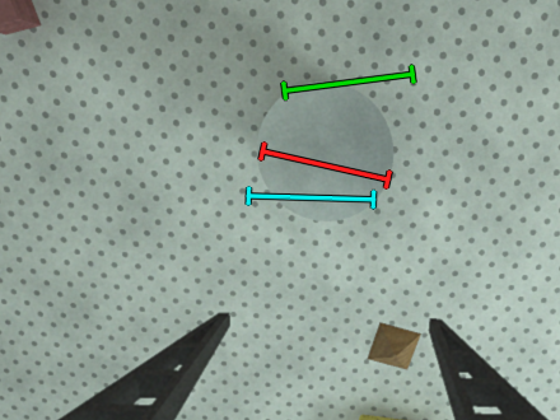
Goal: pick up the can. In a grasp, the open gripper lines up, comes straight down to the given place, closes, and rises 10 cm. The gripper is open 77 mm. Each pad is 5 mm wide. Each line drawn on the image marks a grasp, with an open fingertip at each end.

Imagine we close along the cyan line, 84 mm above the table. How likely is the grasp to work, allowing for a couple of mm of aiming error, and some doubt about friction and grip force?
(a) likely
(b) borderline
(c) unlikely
c
